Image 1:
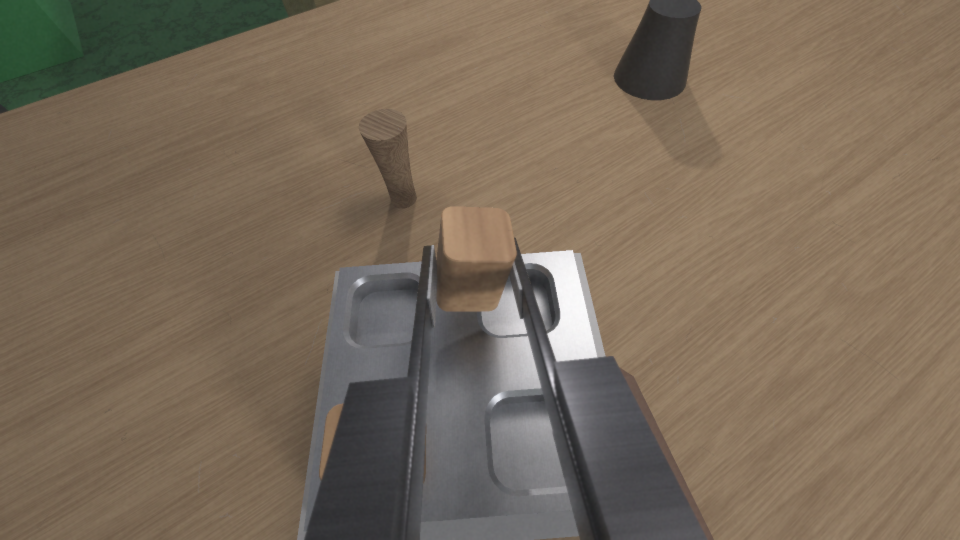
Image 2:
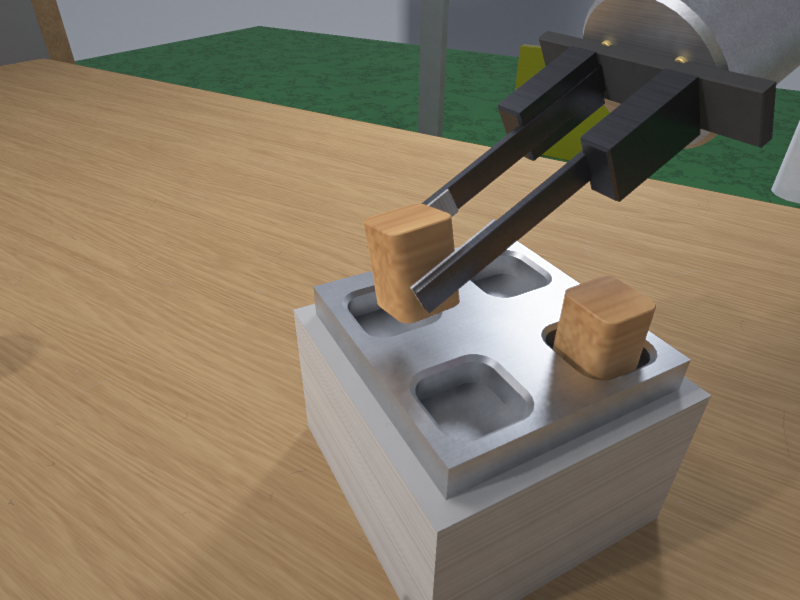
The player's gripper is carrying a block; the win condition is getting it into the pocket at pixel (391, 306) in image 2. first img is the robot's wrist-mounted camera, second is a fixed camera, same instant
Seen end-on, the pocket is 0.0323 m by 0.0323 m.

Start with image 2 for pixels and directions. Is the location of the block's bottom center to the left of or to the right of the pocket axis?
Right

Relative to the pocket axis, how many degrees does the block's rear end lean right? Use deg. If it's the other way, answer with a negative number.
-8

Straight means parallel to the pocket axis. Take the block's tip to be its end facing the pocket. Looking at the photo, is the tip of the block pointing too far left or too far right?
It's pointing too far right.

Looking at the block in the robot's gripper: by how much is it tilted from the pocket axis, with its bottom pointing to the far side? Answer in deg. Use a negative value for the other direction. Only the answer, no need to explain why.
-8

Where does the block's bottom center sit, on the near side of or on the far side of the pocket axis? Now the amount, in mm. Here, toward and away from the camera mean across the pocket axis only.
18.9 mm to the near side

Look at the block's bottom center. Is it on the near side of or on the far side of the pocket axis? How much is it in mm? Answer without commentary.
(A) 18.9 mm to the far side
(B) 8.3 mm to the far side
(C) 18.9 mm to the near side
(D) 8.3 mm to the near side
C

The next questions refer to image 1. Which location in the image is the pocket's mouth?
(516, 298)

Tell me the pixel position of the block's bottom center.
(466, 285)

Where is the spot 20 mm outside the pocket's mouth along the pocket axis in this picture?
(518, 275)

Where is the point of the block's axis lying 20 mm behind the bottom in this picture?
(473, 256)

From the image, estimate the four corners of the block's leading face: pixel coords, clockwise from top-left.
(436, 261), (491, 262), (498, 310), (438, 311)

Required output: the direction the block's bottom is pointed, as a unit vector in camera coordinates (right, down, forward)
[-0.15, 0.58, 0.80]

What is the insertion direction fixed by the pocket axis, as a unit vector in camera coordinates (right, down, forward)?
[0.03, 0.53, 0.85]

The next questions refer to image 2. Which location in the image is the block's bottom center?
(418, 303)

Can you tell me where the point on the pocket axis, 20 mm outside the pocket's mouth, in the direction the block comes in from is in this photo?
(391, 265)

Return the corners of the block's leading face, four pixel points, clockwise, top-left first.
(375, 302), (428, 283), (463, 303), (406, 326)

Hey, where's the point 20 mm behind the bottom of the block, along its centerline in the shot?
(411, 253)

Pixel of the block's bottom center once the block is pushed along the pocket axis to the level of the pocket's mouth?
(417, 334)

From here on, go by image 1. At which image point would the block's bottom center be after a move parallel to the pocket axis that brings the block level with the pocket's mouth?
(468, 302)
